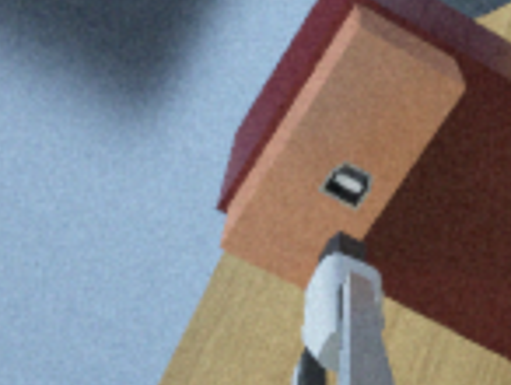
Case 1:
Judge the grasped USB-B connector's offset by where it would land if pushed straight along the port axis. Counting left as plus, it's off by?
1.3 mm

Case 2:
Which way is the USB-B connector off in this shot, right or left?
It's off to the left.

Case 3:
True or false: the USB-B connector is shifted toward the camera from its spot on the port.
False

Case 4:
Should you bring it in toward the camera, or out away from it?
In toward the camera
